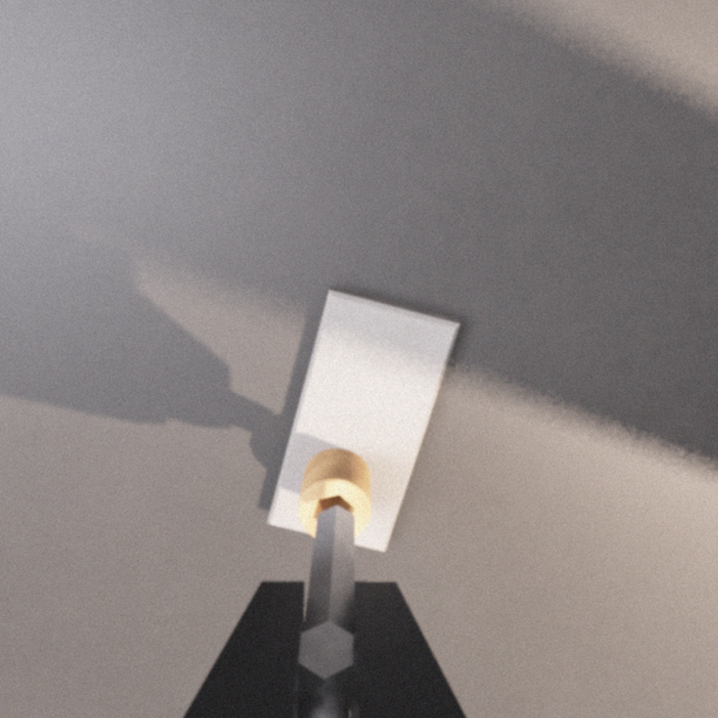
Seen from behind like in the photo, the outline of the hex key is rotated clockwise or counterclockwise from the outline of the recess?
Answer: counterclockwise
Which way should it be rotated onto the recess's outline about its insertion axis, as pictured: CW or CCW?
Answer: CW
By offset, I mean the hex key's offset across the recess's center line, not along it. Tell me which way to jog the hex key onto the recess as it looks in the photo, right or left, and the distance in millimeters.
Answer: Left, 0.6 millimeters
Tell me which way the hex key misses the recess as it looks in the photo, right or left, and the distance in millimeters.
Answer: Right, 0.6 millimeters
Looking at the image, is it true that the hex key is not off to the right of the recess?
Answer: No
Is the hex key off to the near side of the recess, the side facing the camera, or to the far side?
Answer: near
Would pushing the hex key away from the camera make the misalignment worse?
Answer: No
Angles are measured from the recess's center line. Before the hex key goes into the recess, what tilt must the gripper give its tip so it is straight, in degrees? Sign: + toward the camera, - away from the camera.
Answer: +2°
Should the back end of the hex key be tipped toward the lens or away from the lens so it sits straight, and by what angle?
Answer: Away from the lens, 2°
